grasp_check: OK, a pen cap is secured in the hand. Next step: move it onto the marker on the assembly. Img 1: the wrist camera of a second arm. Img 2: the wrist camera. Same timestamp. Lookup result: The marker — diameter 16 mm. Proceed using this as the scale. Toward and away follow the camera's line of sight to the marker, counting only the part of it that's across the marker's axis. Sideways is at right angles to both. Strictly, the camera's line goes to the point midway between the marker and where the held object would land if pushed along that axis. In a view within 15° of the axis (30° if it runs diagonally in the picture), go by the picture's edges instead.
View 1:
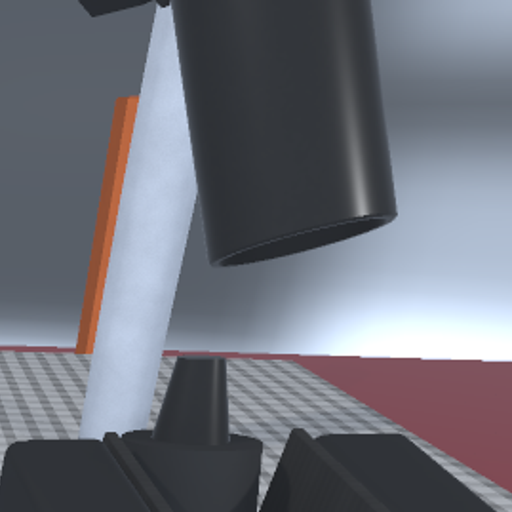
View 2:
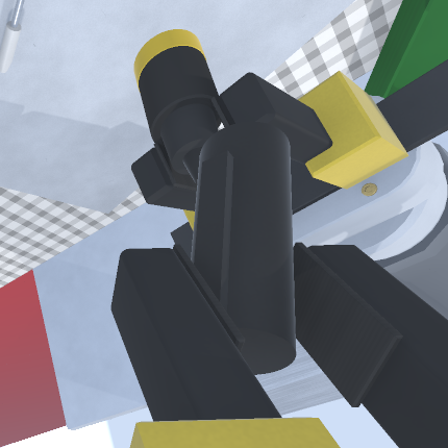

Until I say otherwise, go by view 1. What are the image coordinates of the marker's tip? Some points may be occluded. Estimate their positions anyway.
[201, 357]
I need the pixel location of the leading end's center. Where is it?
[298, 243]
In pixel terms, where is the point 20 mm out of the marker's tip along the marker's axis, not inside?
[228, 157]
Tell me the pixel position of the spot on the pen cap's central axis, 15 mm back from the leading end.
[281, 115]
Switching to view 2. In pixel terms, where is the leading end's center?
[243, 153]
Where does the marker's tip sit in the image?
[204, 180]
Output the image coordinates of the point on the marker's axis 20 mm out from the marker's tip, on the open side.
[221, 236]
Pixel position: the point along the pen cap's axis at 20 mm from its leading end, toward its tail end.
[241, 217]
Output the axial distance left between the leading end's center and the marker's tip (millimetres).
11.7
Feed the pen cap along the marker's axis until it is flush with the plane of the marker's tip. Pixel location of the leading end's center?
[230, 120]
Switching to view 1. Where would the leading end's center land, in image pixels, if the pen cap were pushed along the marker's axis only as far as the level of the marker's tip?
[282, 344]
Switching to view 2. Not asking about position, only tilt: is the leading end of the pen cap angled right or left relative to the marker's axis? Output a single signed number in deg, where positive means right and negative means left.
+13.8
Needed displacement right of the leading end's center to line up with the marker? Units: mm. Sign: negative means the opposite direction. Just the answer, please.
-10.5
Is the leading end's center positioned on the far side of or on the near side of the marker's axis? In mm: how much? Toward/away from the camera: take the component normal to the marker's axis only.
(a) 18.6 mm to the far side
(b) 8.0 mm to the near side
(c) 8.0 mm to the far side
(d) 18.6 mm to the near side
d
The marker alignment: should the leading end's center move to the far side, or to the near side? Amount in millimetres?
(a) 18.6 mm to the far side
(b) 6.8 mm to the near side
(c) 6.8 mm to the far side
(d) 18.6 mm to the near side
a
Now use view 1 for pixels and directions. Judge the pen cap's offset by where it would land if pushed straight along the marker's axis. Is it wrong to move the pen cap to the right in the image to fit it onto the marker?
Yes
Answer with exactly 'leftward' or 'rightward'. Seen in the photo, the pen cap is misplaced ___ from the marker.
rightward
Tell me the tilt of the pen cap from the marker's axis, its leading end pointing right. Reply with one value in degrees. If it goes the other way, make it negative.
+14.8
